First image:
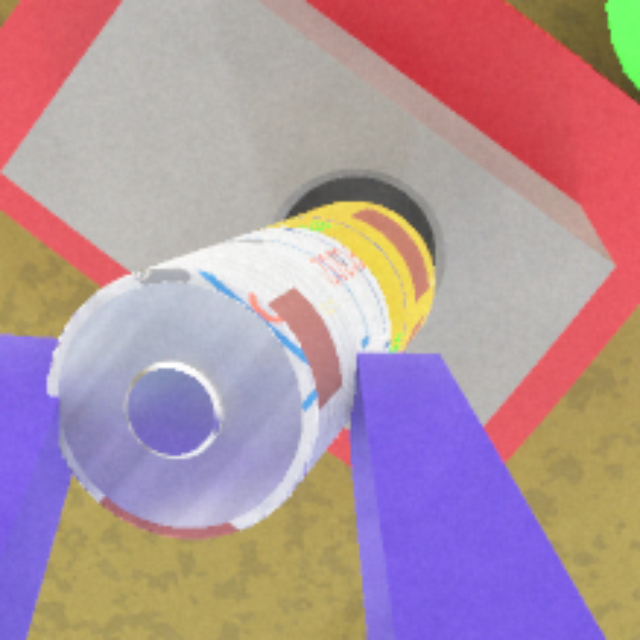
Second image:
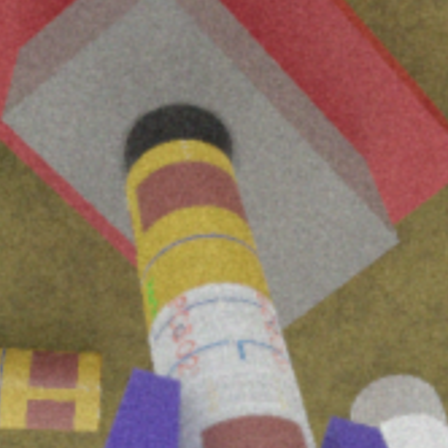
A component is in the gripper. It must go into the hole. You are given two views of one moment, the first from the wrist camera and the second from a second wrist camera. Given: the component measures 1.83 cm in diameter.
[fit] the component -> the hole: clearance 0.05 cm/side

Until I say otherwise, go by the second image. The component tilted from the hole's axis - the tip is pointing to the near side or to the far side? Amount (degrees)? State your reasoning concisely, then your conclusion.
If it were straight, the component would be seen about 28° from end-on
It's seen about 39° from end-on
Its rear end leans 39 - 28 = 11° to the far side, so its tip points to the near side
So: near side, 11°
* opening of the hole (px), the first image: (355, 256)
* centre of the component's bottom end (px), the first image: (354, 281)
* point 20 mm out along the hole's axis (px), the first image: (348, 306)
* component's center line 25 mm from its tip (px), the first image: (307, 315)
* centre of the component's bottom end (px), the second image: (180, 183)
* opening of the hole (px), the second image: (178, 156)
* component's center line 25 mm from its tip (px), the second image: (204, 288)
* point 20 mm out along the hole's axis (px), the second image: (183, 213)
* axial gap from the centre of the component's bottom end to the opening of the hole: 10.1 mm
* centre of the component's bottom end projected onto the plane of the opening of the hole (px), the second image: (177, 155)
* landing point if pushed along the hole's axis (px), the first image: (357, 257)
